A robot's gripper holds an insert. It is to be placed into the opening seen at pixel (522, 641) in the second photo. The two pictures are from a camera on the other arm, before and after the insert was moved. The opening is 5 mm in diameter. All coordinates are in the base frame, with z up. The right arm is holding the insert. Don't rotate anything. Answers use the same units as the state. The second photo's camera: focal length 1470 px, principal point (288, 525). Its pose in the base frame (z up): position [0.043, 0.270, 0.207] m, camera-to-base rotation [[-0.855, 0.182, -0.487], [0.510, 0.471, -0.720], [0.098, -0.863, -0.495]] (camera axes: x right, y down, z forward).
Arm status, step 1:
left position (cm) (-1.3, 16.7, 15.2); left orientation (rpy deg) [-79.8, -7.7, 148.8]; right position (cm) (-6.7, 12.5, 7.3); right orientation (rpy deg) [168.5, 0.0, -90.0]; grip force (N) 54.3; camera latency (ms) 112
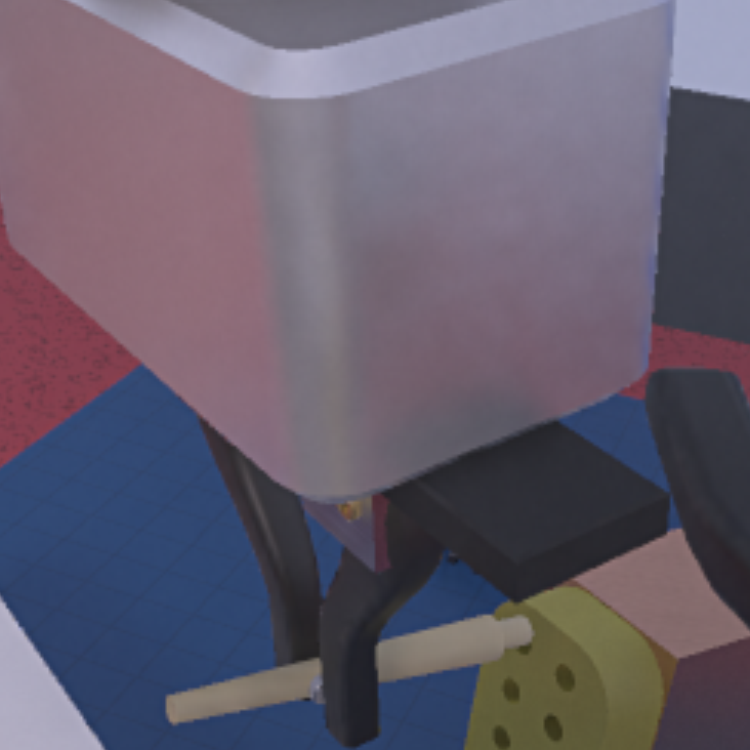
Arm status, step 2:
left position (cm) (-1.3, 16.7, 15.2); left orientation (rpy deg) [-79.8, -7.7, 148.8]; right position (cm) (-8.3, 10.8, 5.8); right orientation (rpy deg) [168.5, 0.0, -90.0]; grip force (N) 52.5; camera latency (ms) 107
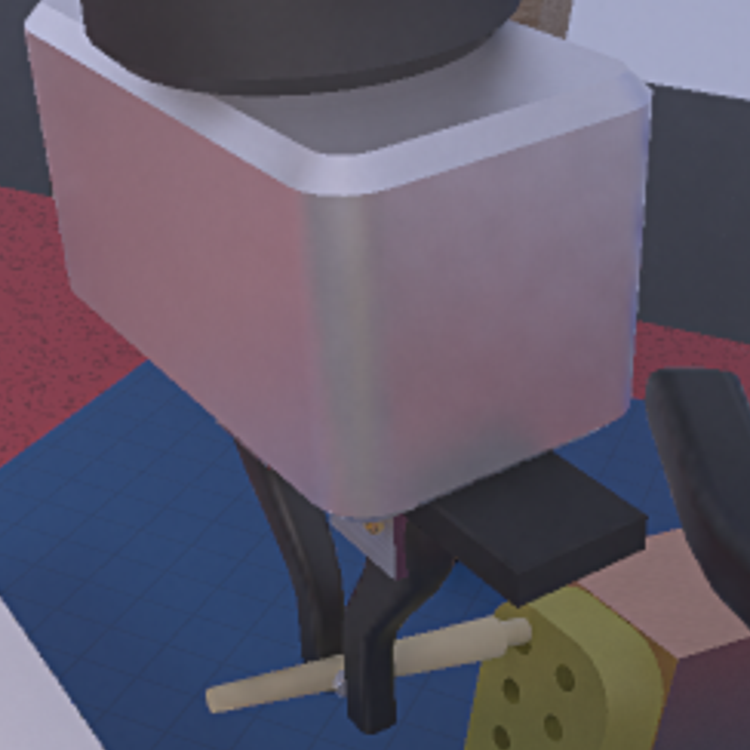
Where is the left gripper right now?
(-1.3, 16.7, 15.2)
